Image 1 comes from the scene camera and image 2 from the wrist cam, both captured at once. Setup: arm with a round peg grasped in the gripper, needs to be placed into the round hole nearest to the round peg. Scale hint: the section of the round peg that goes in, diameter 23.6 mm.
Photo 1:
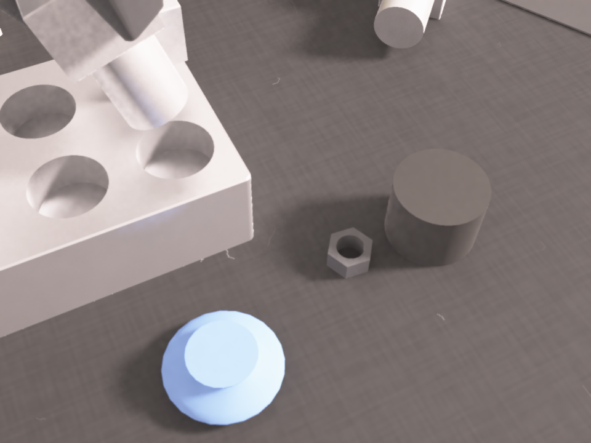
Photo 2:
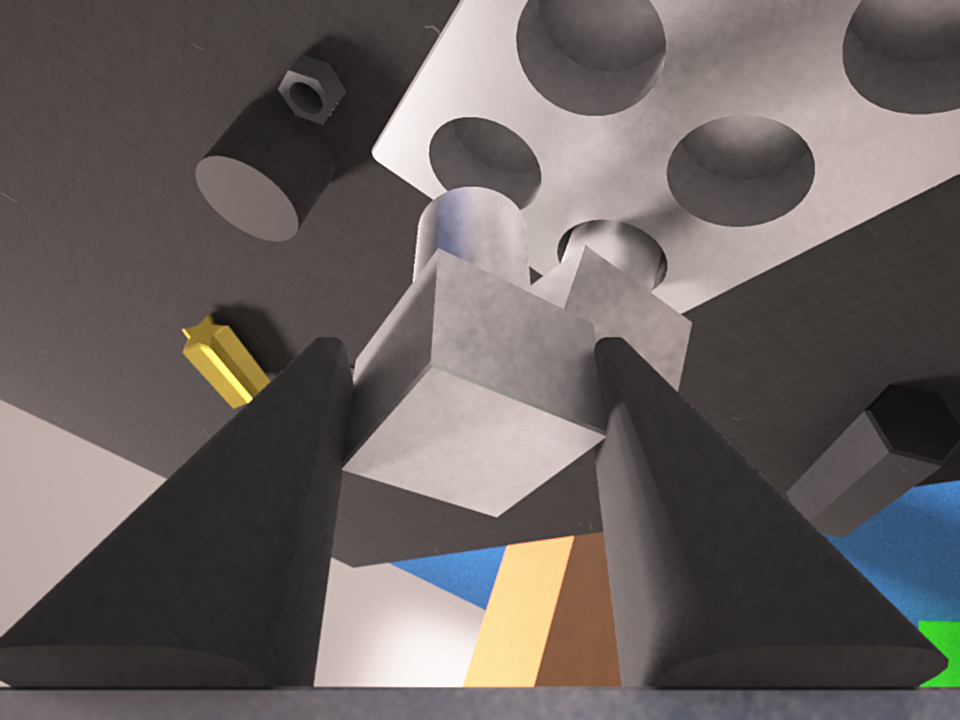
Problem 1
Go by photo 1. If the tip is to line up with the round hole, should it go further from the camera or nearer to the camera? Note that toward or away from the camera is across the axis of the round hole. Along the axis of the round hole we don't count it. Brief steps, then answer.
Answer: Photo 1: tip at (156, 104), round hole at (175, 148)
Photo 2: tip at (472, 233), round hole at (484, 168)
Let g be the gap along the axis, d the offset away from photo 1's camera, and s the offset to the right in photo 1
s ≈ -3.6 mm
In photo 1 it looks 16.0 mm out along the axis: 0.67 g + 0.74 d + 0.01 s = 16.0
In photo 2 it looks 3.9 mm across the axis (right is positive): 0.91 d - 0.41 s = 3.9
Solving: g = 21.0 mm, d = 2.7 mm
So: Nearer

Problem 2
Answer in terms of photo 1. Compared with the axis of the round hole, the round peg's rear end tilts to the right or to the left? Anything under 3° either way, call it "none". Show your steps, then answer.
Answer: Tip at (156, 104)
30 mm back along its center line: (110, 37)
If it were straight, that would be at (144, 35)
The difference has a component of 33.5 px to the left
At about 3.27 px/mm, that's 33.5 / 3.27 = 10.2 mm
Its rear end leans asin(10.2 / 30) = 20° that way, so its tip points to the right
So: Left

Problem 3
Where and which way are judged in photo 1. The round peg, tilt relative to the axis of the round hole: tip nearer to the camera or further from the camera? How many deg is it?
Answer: Nearer, 7°

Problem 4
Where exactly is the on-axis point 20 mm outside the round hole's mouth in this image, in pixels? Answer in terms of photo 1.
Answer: (168, 110)

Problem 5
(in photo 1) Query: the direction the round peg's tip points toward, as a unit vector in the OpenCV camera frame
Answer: [0.34, 0.58, 0.74]

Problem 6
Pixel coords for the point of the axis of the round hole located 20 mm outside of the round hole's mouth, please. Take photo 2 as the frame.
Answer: (455, 227)

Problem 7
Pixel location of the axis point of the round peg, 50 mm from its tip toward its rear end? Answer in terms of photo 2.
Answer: (469, 417)

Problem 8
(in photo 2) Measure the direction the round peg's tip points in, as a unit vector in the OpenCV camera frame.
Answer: [0.00, -0.75, 0.66]

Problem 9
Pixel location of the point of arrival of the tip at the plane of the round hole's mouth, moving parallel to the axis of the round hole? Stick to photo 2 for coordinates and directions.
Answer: (501, 170)

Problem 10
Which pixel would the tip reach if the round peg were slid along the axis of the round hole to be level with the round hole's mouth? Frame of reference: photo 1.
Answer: (164, 145)

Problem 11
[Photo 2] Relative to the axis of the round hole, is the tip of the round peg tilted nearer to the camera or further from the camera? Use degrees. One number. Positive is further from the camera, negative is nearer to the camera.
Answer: 16
